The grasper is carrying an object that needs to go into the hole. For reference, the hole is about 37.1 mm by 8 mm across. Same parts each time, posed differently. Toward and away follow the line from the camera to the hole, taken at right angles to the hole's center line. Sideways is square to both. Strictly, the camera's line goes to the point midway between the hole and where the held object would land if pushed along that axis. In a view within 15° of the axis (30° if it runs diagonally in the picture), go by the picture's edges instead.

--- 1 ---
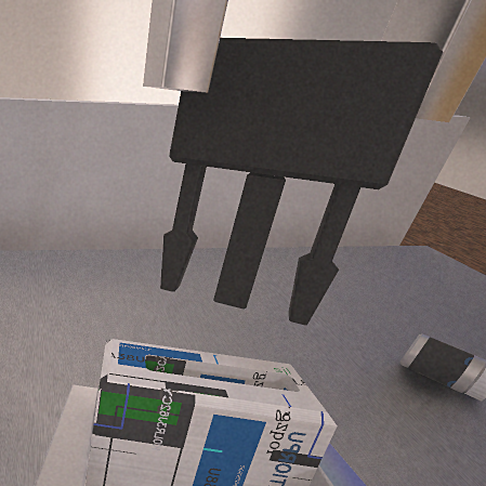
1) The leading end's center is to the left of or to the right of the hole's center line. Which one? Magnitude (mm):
left, 2.0 mm
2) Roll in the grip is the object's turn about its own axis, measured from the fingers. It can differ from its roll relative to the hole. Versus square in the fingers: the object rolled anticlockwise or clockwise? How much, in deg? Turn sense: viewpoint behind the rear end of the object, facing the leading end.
clockwise, 30°
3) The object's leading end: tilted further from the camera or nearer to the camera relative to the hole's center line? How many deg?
0°

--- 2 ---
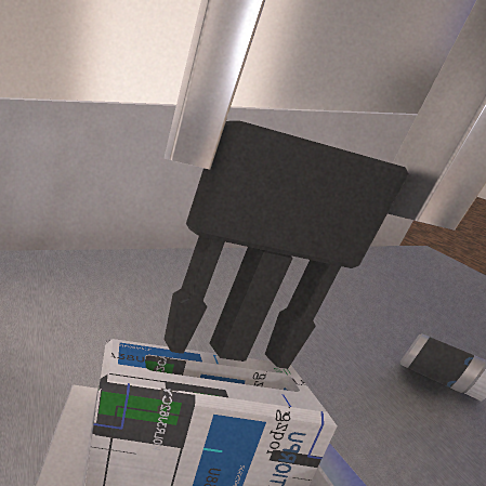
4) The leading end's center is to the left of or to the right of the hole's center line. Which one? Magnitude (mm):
right, 0.3 mm
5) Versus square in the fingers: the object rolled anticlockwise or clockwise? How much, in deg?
anticlockwise, 11°

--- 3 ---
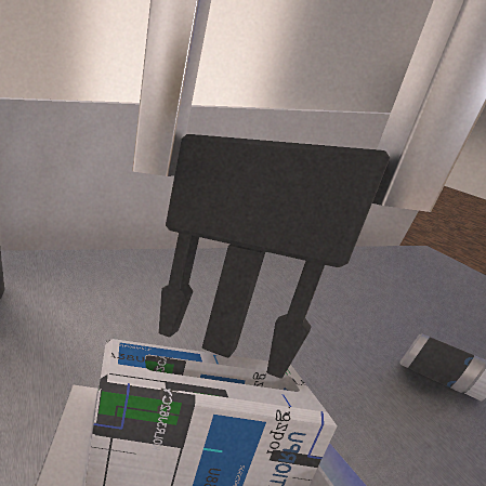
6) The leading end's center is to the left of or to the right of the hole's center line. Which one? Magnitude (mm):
left, 1.7 mm
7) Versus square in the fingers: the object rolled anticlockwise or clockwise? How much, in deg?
clockwise, 15°
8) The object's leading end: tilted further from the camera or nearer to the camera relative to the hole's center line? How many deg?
0°

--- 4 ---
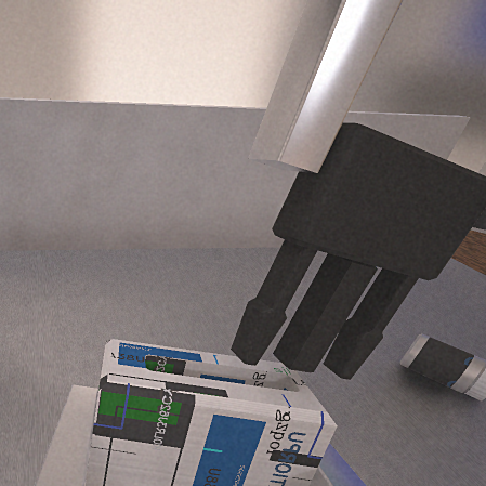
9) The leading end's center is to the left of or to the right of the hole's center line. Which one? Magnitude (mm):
right, 14.8 mm
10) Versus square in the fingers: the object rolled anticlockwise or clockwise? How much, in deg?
anticlockwise, 13°

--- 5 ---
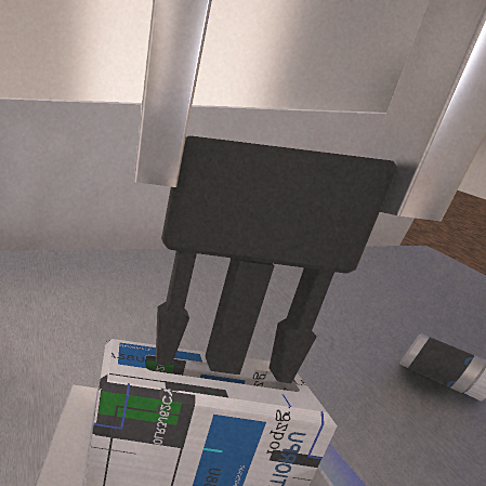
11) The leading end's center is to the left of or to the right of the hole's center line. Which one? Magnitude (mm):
0.0 mm
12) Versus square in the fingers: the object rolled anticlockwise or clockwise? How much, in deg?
0°
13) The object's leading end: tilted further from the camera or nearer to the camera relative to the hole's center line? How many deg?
0°

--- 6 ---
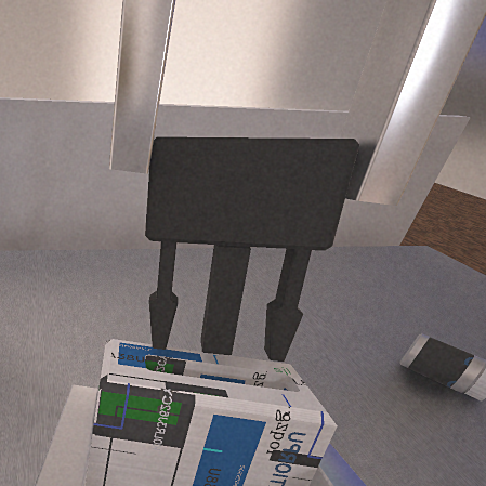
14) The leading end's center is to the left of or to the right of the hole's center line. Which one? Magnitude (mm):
left, 2.6 mm
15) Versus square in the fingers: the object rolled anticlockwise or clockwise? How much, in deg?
clockwise, 5°

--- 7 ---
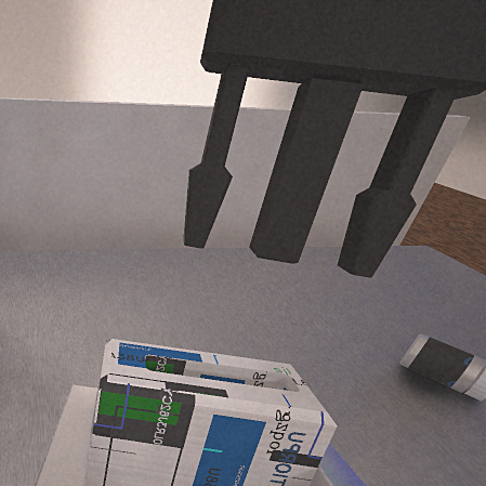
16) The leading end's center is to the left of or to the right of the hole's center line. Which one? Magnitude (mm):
right, 3.3 mm
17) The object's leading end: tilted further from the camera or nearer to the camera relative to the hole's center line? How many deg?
0°

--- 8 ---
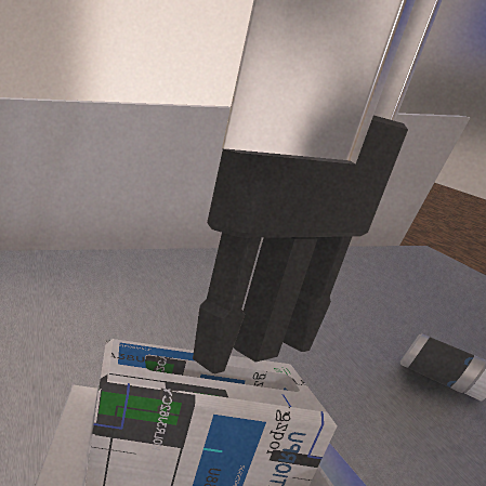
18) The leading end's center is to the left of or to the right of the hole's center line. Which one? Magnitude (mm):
right, 6.2 mm
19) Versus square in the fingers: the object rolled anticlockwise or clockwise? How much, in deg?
clockwise, 24°
